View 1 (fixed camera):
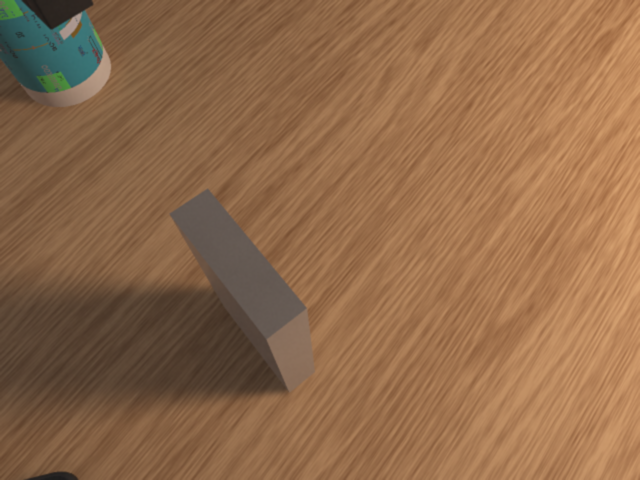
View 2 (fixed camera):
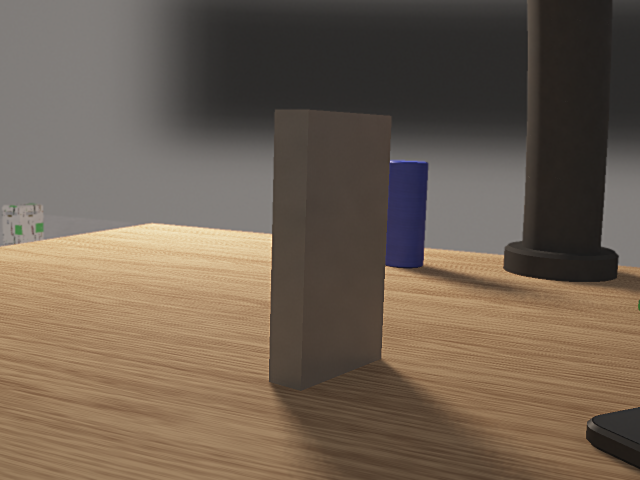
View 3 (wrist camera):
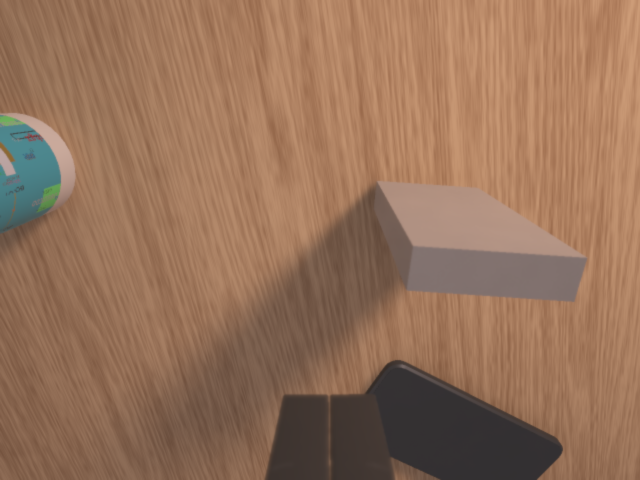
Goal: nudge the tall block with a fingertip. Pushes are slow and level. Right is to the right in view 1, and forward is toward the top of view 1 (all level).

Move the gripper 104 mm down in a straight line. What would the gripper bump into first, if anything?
Nothing
